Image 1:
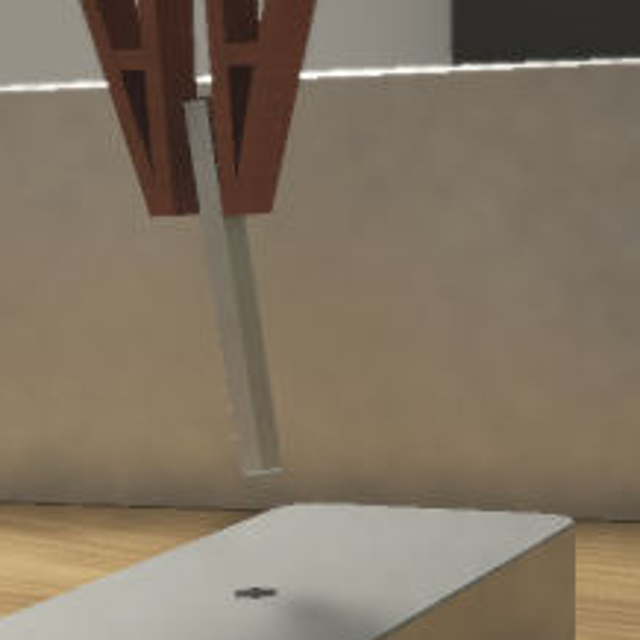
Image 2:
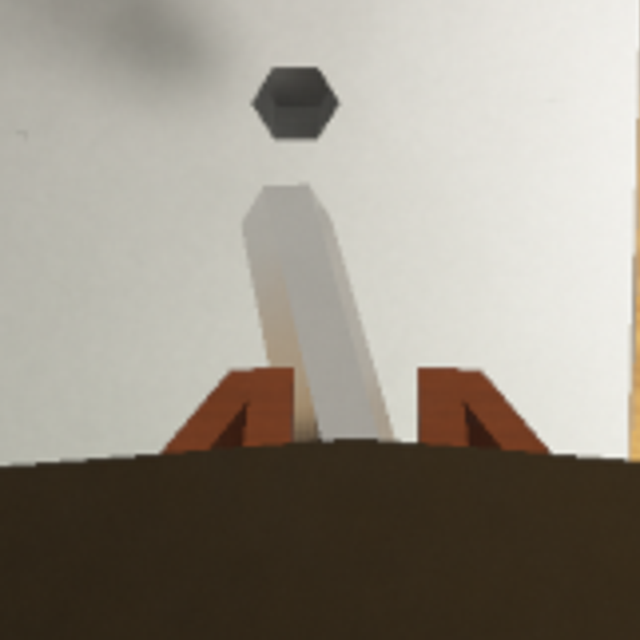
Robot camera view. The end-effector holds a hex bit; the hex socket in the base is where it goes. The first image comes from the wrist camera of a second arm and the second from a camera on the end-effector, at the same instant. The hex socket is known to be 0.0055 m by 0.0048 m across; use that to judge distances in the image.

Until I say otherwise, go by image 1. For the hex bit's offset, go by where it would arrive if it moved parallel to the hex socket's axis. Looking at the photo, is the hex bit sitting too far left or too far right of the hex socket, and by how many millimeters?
Too far right, 1.4 mm
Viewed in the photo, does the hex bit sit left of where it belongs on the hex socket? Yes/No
No
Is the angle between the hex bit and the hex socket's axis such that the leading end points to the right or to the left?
right
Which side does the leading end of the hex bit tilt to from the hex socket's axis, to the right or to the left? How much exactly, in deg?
right, 6 degrees
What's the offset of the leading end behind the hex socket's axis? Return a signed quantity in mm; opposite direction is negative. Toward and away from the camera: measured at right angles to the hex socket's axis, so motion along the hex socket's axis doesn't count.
2.0
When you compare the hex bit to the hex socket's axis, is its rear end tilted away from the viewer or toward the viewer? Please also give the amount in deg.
away, 4 degrees
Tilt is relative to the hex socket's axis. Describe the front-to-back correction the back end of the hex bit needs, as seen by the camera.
Leaning toward the camera
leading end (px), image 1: [261, 472]
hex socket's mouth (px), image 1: [255, 593]
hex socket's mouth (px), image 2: [295, 103]
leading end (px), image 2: [285, 219]
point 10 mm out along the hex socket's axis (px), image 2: [291, 161]
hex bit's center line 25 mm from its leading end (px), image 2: [336, 429]
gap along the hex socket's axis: 12.9 mm
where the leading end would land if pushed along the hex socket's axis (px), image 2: [291, 140]
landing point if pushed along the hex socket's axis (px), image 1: [267, 588]
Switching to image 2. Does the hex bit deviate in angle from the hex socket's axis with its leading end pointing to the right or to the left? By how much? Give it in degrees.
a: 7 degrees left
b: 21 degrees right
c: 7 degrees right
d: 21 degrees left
a
